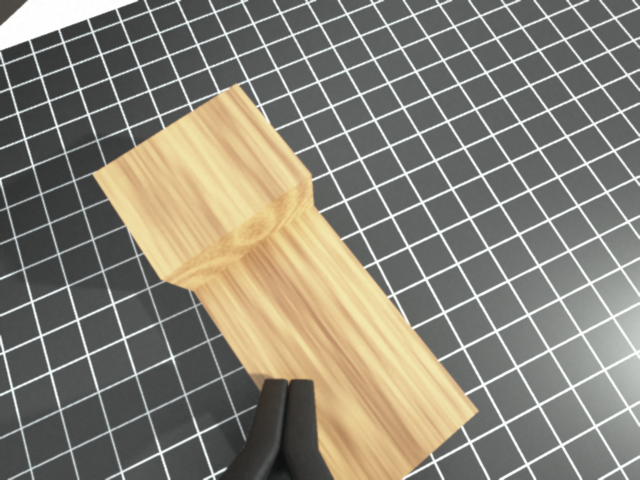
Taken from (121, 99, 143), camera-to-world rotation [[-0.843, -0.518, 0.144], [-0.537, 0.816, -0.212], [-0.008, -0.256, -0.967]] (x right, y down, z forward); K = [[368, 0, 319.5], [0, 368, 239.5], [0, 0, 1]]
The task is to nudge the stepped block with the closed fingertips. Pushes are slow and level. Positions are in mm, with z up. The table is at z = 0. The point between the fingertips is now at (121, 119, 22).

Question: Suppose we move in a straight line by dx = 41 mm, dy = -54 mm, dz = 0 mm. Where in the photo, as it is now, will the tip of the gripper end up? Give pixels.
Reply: (276, 189)

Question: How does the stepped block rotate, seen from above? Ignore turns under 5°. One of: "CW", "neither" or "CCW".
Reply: neither
